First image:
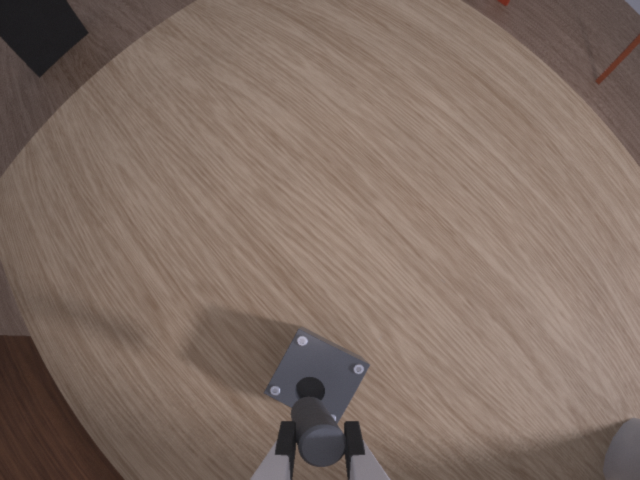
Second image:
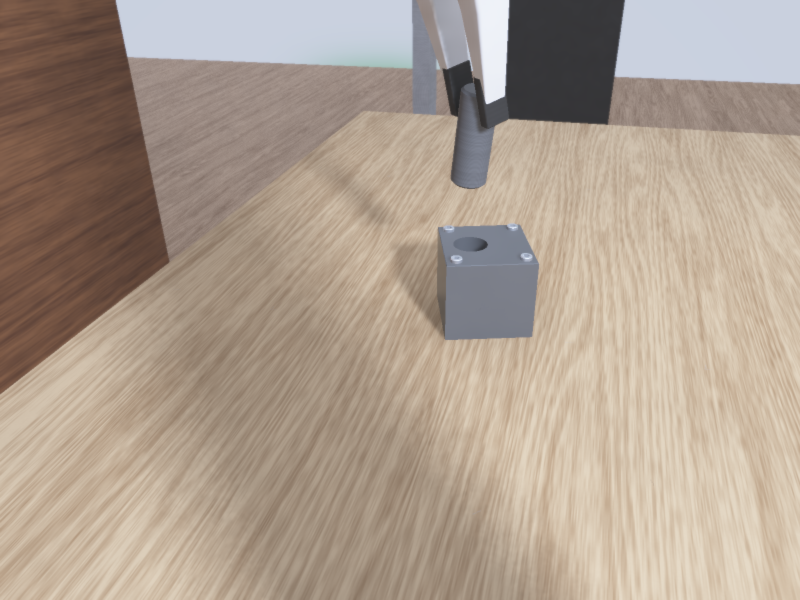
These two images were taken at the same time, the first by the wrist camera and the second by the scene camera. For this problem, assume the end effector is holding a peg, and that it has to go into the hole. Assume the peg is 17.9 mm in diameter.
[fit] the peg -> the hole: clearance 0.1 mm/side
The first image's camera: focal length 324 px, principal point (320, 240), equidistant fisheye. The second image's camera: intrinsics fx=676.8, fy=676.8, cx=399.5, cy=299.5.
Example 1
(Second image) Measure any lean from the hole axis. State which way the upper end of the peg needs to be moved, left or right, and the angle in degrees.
Left, 5 degrees
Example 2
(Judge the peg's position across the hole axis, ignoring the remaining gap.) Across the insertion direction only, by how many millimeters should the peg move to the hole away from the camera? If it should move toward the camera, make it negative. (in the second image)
+2 mm
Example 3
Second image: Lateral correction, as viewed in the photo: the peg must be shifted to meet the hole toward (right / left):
Right
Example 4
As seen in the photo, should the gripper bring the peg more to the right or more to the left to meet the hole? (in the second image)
It should bring it more to the right.
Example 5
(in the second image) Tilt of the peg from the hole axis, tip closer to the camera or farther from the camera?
farther
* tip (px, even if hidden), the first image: (308, 412)
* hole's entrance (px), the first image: (309, 391)
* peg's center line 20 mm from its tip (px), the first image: (313, 425)
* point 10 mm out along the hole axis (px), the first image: (309, 394)
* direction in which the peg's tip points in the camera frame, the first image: [-0.15, 0.24, 0.96]
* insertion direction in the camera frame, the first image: [0.00, 0.24, 0.97]
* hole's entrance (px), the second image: (470, 244)
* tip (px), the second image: (467, 181)
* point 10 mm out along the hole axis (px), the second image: (471, 226)
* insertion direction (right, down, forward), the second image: [0.02, 0.87, 0.50]
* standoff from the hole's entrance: 0.035 m
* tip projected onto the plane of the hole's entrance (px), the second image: (465, 245)
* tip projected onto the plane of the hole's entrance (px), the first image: (310, 396)
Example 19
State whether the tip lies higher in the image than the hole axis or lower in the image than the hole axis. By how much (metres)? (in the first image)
0.003 m lower
